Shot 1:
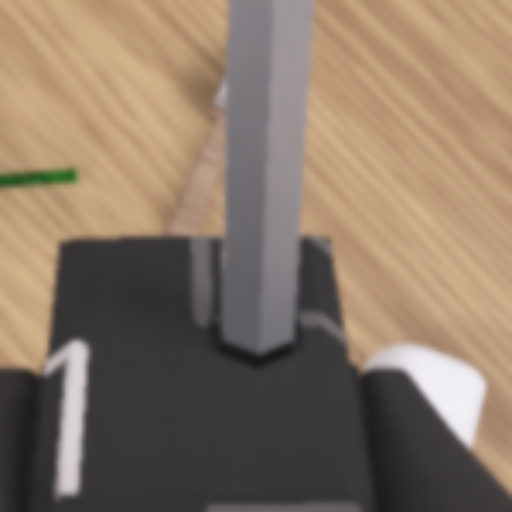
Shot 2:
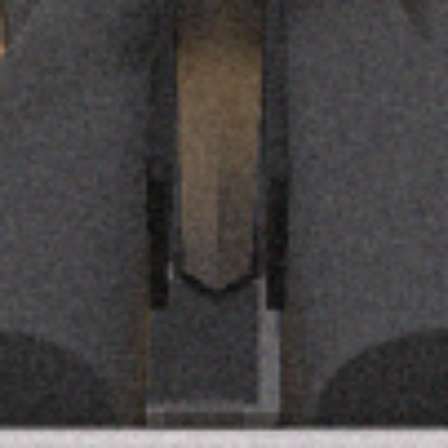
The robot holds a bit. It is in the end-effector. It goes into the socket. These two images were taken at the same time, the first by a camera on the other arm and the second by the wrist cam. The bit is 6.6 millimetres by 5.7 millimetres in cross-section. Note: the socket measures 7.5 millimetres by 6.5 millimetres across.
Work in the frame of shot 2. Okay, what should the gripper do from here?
It's lined up and straight, so guide it straight in.
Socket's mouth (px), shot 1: (255, 331)
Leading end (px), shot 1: (256, 329)
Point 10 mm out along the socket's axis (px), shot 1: (258, 236)
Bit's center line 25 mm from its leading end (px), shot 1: (266, 66)
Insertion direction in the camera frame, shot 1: [0.00, 0.80, 0.60]
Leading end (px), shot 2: (217, 254)
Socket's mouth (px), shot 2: (219, 253)
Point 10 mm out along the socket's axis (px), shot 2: (219, 206)
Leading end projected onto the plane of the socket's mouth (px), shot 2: (217, 254)
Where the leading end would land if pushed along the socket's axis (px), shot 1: (256, 331)
